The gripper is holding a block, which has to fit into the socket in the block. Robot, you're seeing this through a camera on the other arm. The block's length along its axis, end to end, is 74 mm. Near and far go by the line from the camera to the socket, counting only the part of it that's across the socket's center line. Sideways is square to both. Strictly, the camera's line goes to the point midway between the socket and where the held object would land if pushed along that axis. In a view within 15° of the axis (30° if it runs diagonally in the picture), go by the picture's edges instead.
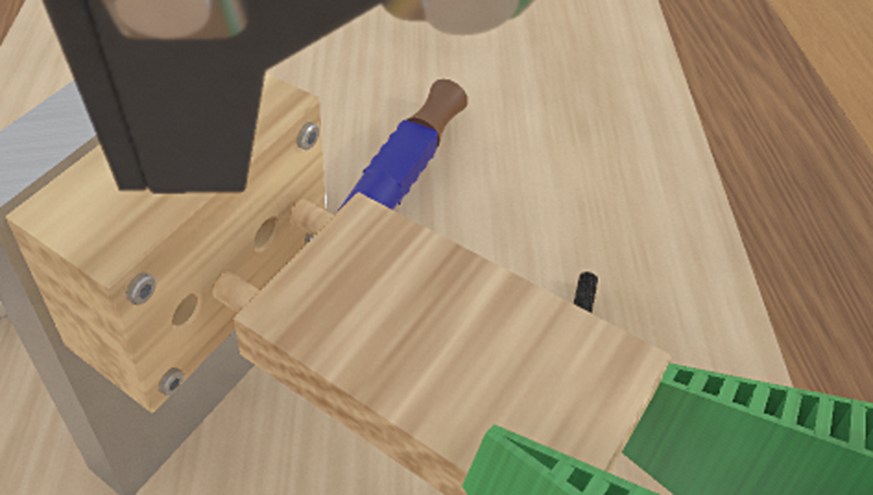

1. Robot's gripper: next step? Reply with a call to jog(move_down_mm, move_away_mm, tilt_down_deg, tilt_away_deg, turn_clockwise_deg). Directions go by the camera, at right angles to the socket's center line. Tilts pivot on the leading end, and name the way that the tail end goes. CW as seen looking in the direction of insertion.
jog(7.6, -3.3, 0, 0, -1)
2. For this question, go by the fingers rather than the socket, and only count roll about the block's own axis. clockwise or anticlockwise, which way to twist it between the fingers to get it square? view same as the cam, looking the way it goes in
clockwise
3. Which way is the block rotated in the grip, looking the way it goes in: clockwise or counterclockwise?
counterclockwise
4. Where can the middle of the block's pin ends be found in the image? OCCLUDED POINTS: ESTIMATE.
(259, 245)
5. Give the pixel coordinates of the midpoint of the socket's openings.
(228, 271)
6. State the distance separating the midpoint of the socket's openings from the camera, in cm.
16.6 cm
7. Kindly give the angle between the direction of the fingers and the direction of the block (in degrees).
0
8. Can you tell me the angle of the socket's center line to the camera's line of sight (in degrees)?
61
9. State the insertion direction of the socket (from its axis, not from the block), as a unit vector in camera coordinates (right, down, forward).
[-0.78, -0.41, 0.47]
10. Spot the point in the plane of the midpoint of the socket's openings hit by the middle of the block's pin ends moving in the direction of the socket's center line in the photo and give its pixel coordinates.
(255, 242)
